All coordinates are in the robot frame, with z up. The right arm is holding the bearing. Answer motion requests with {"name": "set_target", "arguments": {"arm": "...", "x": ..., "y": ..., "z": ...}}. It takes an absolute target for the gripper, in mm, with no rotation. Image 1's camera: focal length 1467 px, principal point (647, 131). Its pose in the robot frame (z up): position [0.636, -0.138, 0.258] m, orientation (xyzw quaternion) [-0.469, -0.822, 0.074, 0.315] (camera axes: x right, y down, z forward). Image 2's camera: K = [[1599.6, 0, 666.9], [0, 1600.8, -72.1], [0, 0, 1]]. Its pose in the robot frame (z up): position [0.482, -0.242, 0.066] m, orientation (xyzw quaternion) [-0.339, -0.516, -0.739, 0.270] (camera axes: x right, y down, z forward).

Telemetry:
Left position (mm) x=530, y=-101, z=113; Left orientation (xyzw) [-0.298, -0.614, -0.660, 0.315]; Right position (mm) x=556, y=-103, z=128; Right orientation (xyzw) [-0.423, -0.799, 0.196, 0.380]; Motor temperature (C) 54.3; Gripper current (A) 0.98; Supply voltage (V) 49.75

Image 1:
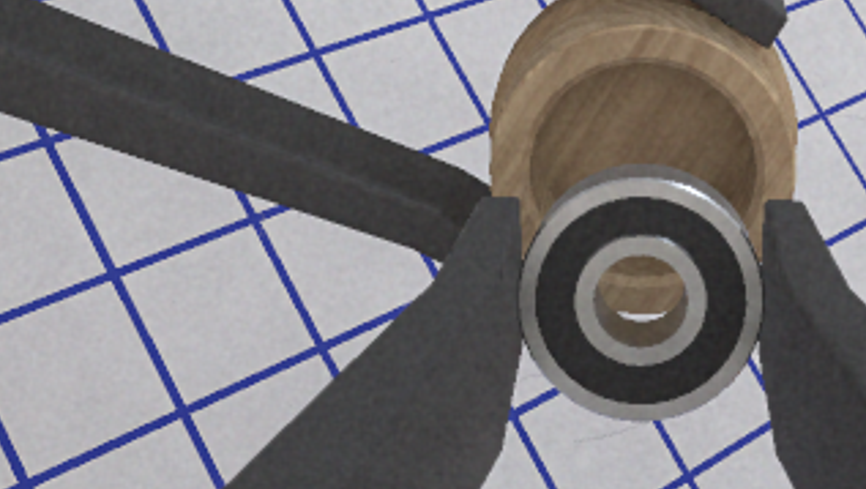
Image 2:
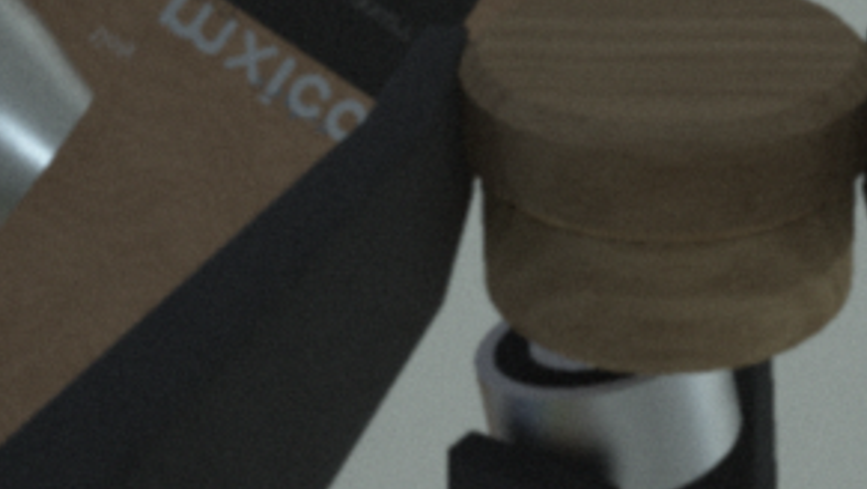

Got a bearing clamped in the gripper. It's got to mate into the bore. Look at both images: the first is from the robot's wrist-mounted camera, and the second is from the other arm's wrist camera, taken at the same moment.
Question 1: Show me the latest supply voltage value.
49.75 V
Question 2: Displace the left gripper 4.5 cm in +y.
{"name": "set_target", "arguments": {"arm": "left", "x": 530, "y": -56, "z": 113}}
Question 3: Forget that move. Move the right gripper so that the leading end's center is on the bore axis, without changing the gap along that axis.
{"name": "set_target", "arguments": {"arm": "right", "x": 552, "y": -108, "z": 133}}
